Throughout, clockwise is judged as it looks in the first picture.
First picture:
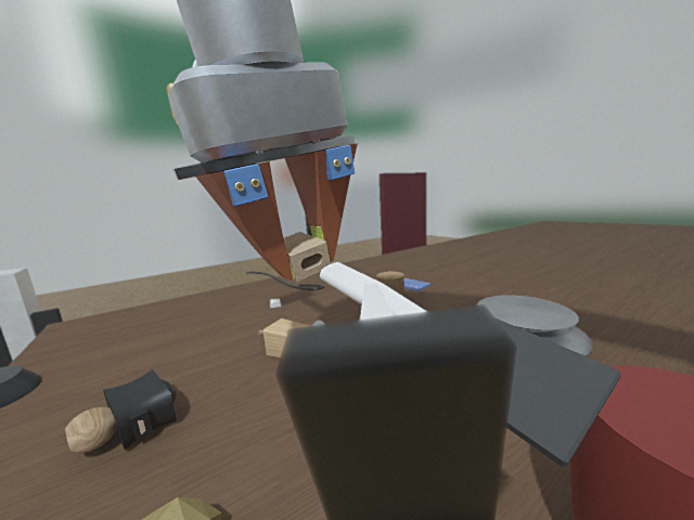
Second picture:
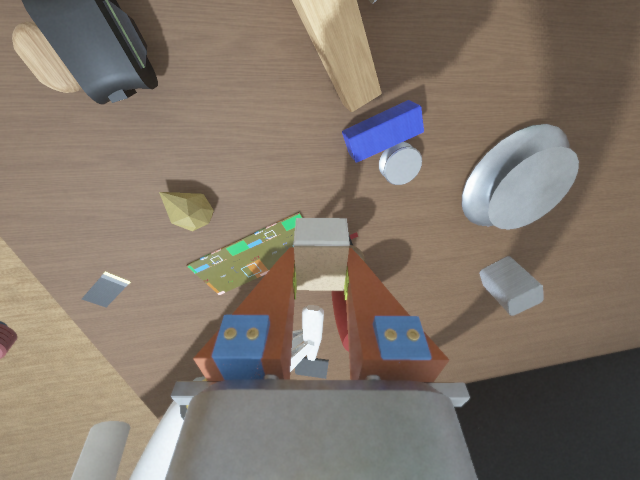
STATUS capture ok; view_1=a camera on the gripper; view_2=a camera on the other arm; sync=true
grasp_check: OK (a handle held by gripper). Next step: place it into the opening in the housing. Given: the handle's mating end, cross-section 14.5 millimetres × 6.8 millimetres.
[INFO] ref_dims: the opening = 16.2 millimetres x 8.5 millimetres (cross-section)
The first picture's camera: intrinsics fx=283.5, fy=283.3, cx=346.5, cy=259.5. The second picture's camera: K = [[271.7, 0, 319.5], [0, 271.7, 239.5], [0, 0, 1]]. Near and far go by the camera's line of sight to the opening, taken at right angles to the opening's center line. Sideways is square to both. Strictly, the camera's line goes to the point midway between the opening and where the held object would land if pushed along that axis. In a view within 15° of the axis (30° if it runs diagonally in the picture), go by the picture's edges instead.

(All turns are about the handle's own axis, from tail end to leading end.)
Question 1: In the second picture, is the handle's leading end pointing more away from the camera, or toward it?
toward
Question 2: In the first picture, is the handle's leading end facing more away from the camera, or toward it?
away
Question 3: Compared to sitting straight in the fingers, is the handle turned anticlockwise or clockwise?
anticlockwise
